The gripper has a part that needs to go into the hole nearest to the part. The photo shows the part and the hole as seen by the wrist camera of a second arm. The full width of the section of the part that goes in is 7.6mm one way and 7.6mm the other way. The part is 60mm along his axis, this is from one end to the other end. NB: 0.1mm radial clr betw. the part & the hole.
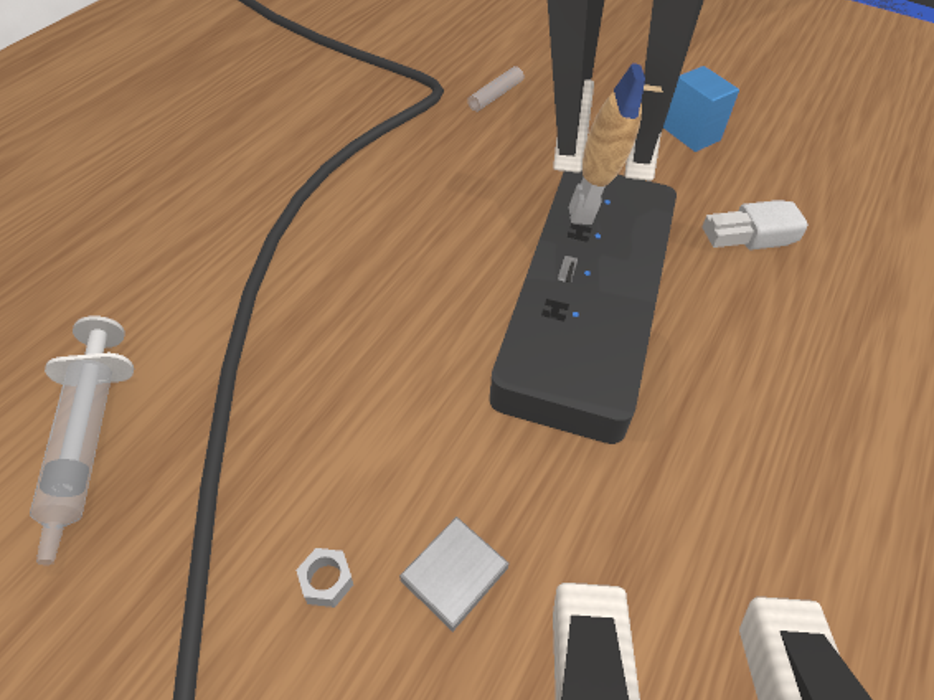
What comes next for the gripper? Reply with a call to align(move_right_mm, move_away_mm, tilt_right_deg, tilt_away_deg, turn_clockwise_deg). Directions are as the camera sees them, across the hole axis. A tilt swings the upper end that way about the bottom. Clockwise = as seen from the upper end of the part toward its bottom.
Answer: align(0.9, 3.6, -8, 1, 20)
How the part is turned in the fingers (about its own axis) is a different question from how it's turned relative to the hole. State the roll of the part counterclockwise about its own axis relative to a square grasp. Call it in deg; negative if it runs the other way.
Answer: 20
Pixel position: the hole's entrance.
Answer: [579, 232]
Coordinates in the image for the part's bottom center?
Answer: [579, 216]
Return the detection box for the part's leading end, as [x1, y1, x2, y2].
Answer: [568, 208, 591, 225]
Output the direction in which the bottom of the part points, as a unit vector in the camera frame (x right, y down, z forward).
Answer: [-0.16, 0.59, 0.79]
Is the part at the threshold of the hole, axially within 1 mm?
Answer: No
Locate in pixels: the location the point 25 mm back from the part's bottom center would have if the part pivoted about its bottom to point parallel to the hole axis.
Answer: [591, 160]
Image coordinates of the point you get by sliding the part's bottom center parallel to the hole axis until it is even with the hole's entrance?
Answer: [575, 238]
